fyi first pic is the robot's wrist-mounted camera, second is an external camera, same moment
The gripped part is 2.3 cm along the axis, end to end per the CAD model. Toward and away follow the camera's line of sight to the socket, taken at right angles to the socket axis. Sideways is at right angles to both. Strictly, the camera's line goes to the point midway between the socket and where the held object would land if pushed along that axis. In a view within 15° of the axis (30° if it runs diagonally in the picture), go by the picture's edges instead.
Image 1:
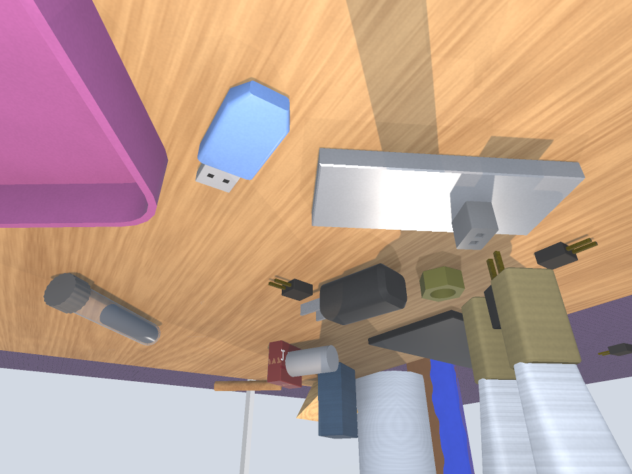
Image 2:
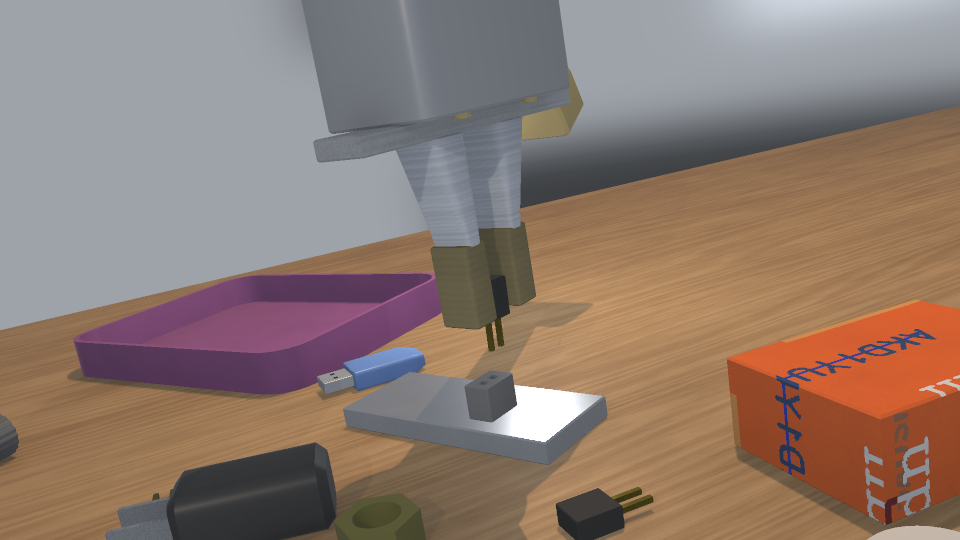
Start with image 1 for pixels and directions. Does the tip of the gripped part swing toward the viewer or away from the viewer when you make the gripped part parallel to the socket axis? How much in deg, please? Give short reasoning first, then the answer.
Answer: If it were straight, the gripped part would be seen about 64° from end-on
It's seen about 63° from end-on
Its tail end leans 64 - 63 = 1° toward the viewer, so its tip points away from the viewer
Answer: 1° toward
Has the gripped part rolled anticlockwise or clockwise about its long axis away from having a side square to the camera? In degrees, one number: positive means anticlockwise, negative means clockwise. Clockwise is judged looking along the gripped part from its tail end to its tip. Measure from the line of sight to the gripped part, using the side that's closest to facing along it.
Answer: -31
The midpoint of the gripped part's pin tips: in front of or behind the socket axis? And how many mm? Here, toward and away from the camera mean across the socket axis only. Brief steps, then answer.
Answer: Image 1: tip at [492, 256], socket at [476, 239]
Image 2: tip at [496, 348], socket at [488, 379]
Let g be the gap along the axis, d the offset away from image 1's camera, and s the offset to the right in image 1
s ≈ 3.7 mm
In image 1 it looks 6.4 mm out along the axis: 0.88 g + 0.47 d - 0.01 s = 6.4
In image 2 it looks 9.5 mm out along the axis: 0.94 g - 0.34 d - 0.06 s = 9.5
Solving: g = 9.1 mm, d = -3.4 mm
Answer: 3.4 mm in front
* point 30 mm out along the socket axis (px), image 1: [496, 322]
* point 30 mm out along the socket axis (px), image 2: [474, 290]
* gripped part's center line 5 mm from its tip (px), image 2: [494, 333]
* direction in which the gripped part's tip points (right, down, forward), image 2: [0.13, 0.97, 0.20]
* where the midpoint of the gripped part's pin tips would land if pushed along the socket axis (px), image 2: [500, 374]
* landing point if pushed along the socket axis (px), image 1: [486, 232]
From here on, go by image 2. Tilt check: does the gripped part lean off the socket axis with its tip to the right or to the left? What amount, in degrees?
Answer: 1° left
